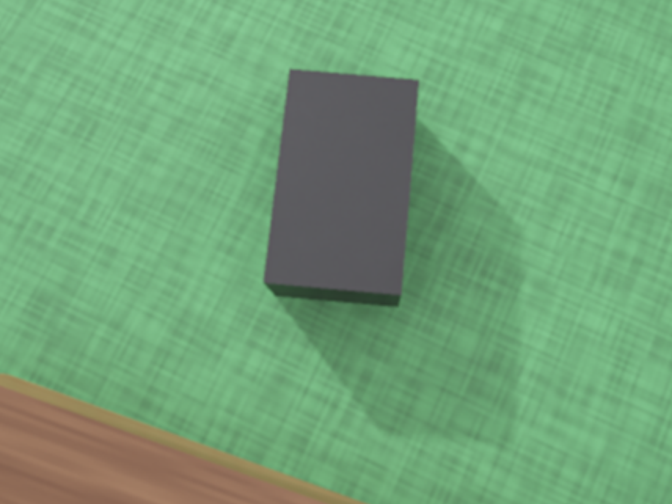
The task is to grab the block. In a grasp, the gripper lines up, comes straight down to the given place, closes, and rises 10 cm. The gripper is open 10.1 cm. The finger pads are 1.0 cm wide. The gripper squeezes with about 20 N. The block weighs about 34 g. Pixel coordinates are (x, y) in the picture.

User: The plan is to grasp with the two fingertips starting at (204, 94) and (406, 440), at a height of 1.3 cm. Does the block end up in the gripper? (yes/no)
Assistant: no
